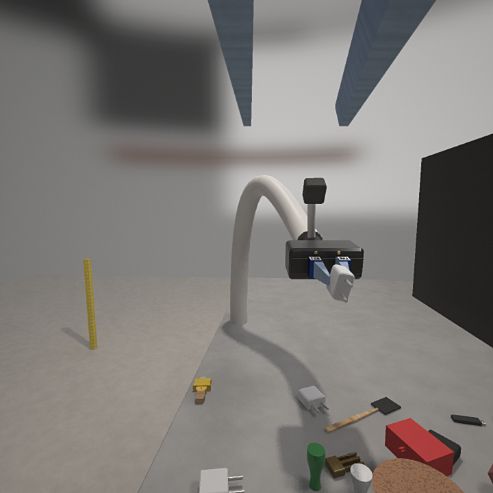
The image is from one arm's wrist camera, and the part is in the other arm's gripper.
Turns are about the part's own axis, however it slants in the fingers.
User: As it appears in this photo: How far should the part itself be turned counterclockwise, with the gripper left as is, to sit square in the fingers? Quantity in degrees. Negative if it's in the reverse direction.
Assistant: 13

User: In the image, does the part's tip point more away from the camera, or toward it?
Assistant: Toward
